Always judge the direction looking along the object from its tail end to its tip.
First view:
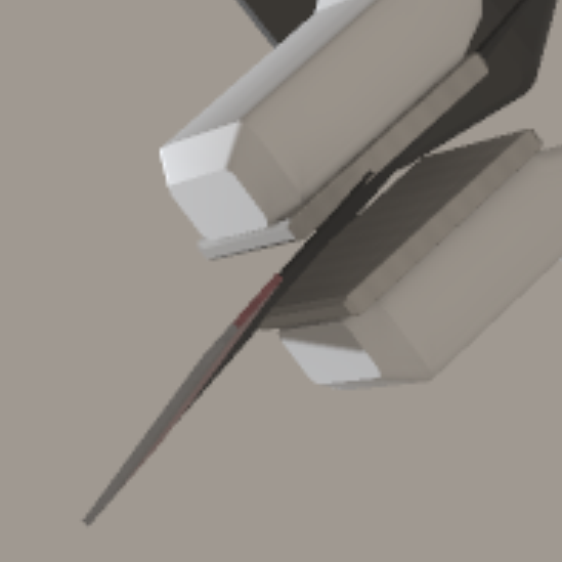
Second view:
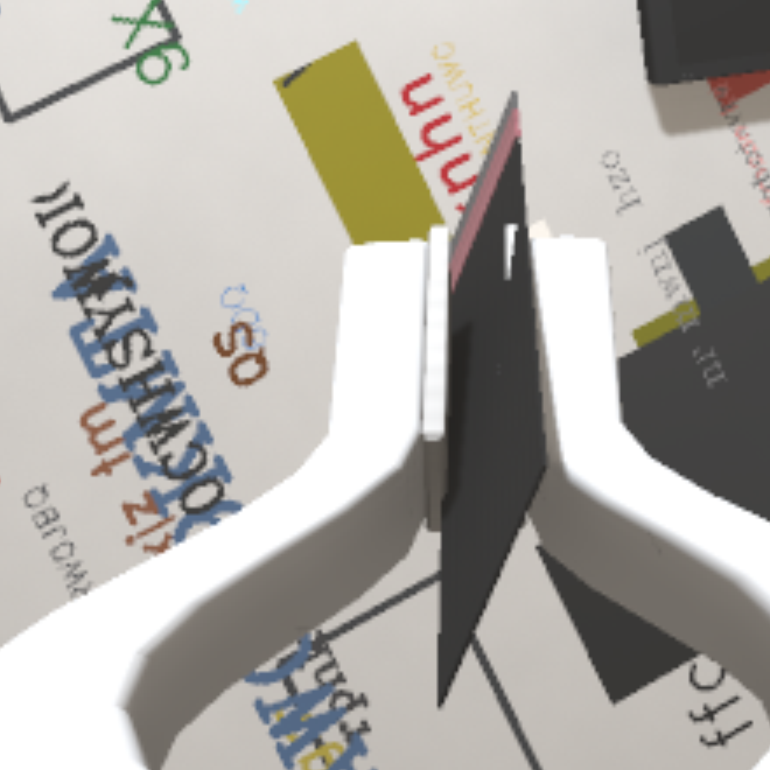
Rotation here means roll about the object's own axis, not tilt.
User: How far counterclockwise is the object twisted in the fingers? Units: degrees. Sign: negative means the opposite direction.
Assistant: -19.9
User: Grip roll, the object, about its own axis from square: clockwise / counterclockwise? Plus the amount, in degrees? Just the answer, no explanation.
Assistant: clockwise, 19.9 deg
